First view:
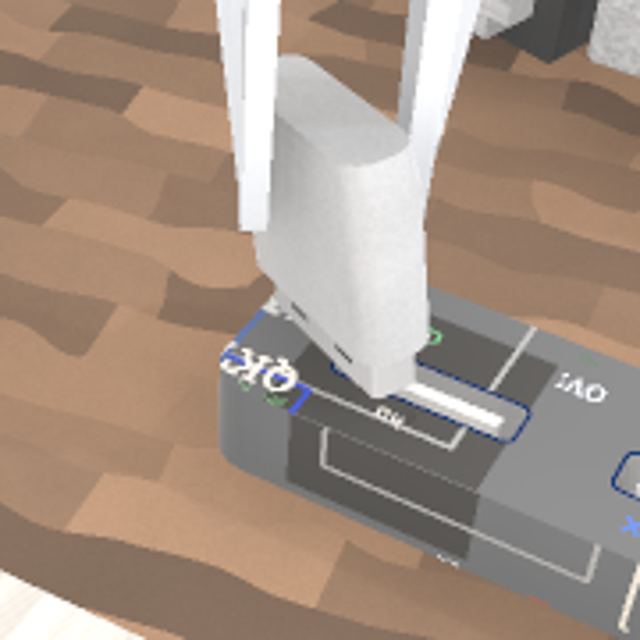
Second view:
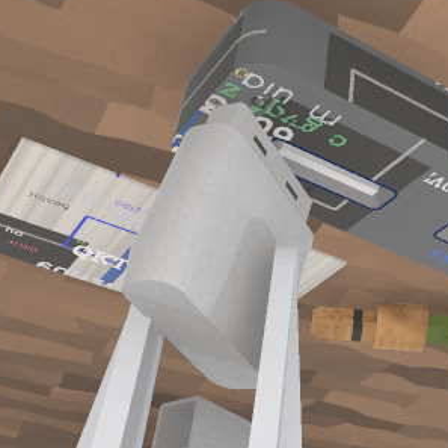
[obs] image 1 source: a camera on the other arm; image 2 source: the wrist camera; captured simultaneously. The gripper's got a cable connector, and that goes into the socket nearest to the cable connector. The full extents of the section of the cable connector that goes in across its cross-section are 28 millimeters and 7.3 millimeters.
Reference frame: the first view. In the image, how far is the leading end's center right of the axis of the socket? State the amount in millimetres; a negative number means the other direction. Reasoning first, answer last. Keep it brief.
Leading end at (344, 342), socket at (429, 389)
Gap along the axis ≈ 2.2 mm
Pushed straight in, it lands at (343, 353)
Its miss has a component of 90.1 px left
Scale that way ≈ 6.94 px/mm
Offset = 90.1 / 6.94 = 13.0 mm
Answer: -13.0
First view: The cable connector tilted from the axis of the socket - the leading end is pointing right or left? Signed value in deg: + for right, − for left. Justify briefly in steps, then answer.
Leading end at (344, 342)
30 mm back along its center line: (326, 162)
If it were straight, that would be at (361, 170)
The difference has a component of 36.0 px left
At about 7.65 px/mm, that's 36.0 / 7.65 = 4.7 mm
Its back end leans asin(4.7 / 30) = 9° that way, so its leading end points right
Answer: 9
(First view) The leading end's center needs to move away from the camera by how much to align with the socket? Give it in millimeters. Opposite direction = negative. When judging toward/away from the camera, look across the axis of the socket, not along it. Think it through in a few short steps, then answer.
The first view: leading end at (344, 342), socket at (429, 389)
The second view: leading end at (264, 157), socket at (328, 175)
Let g be the gap along the axis, d the offset away from the first view's camera, and s the offset to the right in the first view
s ≈ -13.0 mm
In the first view it looks 4.9 mm out along the axis: 0.73 g + 0.68 d + 0.03 s = 4.9
In the second view it looks -2.3 mm out along the axis: 0.81 g - 0.58 d + 0.08 s = -2.3
Solving: g = 2.3 mm, d = 5.3 mm
Answer: -5.3
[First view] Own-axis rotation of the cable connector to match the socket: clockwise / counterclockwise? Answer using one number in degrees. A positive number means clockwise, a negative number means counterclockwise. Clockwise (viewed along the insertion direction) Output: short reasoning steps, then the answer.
Across its leading end, its midline runs from (322, 351) to (366, 332)
Matched to the socket, that would run from (332, 356) to (356, 327)
So it's rolled about 30° clockwise
Answer: -30
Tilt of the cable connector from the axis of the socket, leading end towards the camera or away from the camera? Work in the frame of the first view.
towards
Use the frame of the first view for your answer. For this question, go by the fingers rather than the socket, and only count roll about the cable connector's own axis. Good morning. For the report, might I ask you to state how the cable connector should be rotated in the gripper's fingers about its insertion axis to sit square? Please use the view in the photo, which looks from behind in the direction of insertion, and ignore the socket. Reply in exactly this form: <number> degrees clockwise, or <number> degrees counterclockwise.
26 degrees clockwise
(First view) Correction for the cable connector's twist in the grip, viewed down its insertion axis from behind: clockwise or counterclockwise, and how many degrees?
Clockwise 26°
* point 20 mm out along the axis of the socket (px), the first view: (446, 280)
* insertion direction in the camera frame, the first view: [-0.06, 0.67, 0.74]
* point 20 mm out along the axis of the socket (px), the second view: (319, 266)
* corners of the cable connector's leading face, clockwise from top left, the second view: (209, 107), (244, 100), (314, 203), (282, 207)
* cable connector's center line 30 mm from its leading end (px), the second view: (213, 294)
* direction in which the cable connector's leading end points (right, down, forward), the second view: [0.18, -0.70, 0.69]
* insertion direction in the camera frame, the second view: [0.04, -0.77, 0.64]
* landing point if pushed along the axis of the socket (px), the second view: (266, 148)
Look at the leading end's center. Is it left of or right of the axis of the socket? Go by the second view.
left
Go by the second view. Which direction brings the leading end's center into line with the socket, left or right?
right
